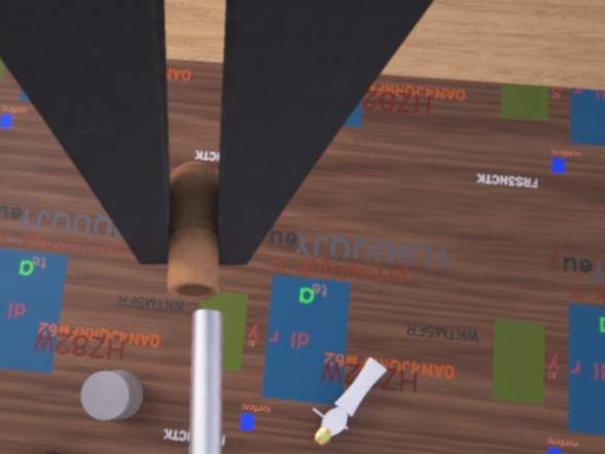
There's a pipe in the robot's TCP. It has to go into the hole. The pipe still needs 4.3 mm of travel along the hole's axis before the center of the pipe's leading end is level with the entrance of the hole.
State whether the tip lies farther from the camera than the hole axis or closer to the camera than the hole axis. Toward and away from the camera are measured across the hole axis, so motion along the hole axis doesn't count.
Farther

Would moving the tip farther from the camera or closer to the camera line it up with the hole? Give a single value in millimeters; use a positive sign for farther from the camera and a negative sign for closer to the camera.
-2

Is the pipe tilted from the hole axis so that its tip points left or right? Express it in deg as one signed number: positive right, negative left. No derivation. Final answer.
1

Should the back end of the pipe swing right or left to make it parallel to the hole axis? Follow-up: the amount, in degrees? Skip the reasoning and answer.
1° right

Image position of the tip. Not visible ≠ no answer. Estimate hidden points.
(207, 314)

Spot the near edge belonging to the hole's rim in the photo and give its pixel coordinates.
(192, 285)

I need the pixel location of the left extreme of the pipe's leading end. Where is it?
(192, 314)

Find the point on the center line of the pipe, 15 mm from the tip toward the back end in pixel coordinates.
(206, 385)

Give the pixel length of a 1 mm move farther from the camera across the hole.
1.9

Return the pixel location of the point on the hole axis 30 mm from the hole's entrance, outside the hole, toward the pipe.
(192, 437)

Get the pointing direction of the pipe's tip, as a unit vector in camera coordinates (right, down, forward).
[0.03, -0.94, 0.35]

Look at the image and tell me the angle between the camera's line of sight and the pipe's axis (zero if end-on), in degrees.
71

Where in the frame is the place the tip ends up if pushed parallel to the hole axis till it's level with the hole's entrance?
(207, 296)

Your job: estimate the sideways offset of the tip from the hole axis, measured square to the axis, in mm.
4
